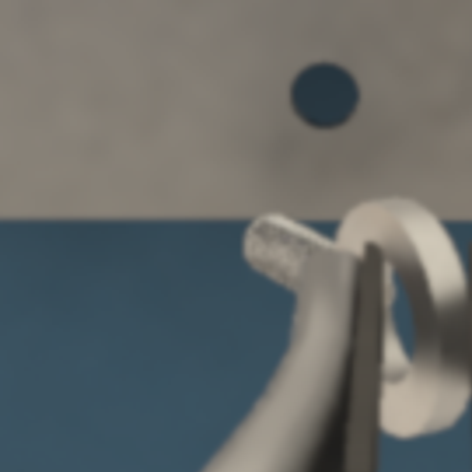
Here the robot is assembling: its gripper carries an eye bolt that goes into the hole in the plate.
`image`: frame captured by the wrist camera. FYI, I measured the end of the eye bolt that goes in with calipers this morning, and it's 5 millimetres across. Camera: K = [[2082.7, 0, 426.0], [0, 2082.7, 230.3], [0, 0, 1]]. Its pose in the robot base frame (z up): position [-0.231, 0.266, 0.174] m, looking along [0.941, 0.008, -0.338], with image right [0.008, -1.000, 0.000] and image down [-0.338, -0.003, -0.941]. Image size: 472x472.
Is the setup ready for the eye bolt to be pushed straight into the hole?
No. Swing the eye bolt's back end 27.3° to the left and 11.2° away from the viewer, pivoting on its tip. Shift the eye bolt 1.9 mm to the right and 10.9 mm toward the viewer. Then guide it straight in.

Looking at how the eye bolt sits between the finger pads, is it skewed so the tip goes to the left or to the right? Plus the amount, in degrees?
28.6° left

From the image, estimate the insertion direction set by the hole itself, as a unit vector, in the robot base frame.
[1.00, 0.00, 0.00]

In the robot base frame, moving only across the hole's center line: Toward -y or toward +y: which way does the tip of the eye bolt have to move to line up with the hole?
-y

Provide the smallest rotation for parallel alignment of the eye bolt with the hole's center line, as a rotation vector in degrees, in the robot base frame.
[0, -4, -29]

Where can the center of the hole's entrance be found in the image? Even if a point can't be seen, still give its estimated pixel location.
(324, 96)

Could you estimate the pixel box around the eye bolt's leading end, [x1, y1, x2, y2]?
[243, 214, 296, 269]

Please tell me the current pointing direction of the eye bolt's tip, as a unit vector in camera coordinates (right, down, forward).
[-0.48, -0.23, 0.85]

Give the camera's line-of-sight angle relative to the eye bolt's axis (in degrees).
28.5

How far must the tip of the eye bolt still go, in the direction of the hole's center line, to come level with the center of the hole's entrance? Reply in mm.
8.5 mm

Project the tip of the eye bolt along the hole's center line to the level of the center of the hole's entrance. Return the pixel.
(277, 208)

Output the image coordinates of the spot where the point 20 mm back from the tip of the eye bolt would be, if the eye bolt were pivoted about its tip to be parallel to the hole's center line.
(249, 333)
